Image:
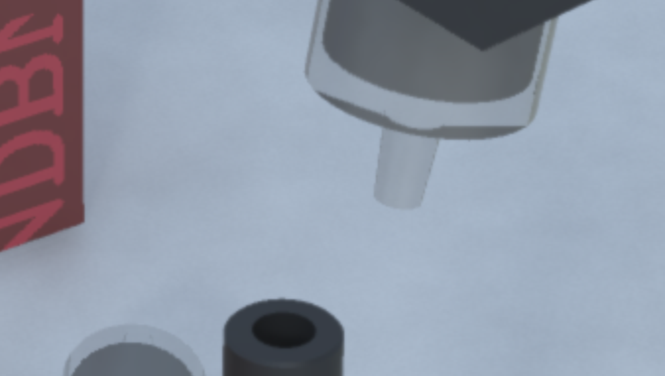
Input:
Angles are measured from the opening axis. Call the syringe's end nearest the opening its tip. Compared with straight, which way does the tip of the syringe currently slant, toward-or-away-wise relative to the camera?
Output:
Toward the camera
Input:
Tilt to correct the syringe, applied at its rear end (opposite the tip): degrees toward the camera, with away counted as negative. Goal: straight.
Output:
7°
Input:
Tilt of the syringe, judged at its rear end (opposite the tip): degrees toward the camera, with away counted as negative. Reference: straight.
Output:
-7°
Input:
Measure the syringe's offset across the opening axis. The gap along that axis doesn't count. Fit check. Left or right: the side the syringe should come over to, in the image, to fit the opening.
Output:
Left
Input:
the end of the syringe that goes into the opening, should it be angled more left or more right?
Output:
right
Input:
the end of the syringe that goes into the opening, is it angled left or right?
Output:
left
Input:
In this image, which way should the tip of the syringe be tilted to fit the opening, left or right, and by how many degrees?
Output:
Right, 8 degrees
